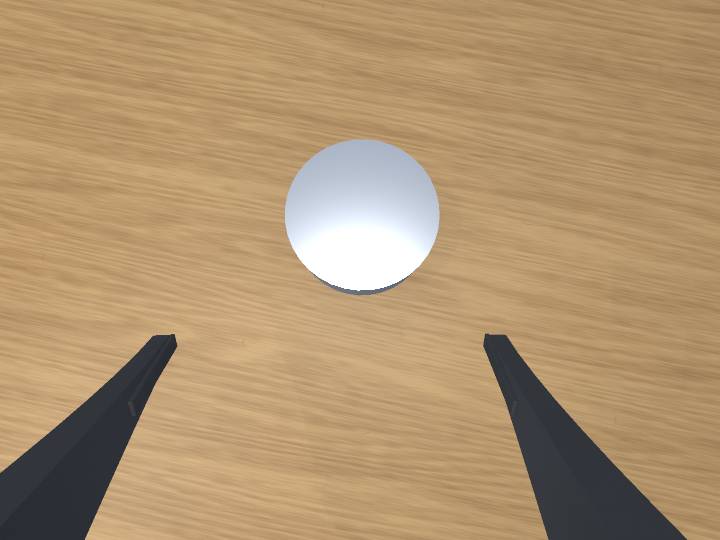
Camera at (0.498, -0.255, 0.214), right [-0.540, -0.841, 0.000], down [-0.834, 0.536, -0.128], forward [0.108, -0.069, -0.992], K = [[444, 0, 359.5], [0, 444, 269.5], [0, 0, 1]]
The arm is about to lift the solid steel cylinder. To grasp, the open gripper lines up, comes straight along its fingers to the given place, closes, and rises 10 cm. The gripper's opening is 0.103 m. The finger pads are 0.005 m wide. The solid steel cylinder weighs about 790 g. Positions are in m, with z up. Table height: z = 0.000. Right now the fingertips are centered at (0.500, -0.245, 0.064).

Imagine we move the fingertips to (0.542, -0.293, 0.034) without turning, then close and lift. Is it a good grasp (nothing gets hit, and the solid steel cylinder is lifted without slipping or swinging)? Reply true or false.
false
